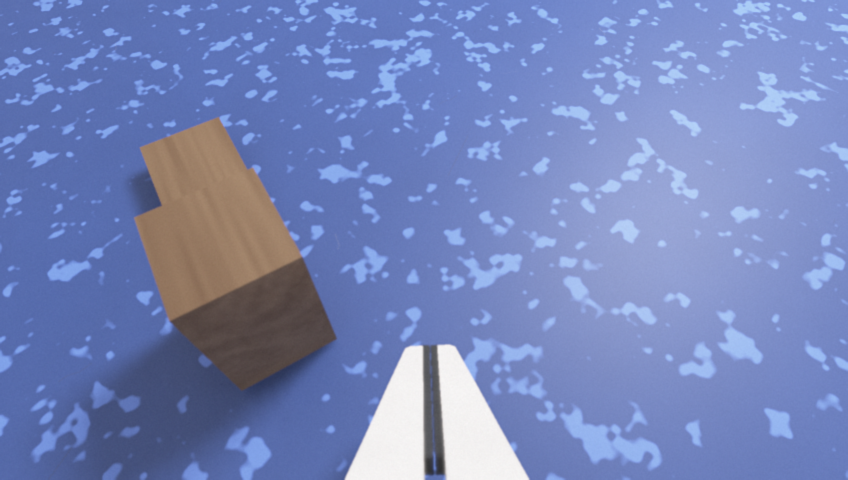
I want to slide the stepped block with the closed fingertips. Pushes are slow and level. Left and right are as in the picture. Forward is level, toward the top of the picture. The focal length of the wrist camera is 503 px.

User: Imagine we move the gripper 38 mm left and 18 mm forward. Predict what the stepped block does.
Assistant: It slides along with almost no turn.
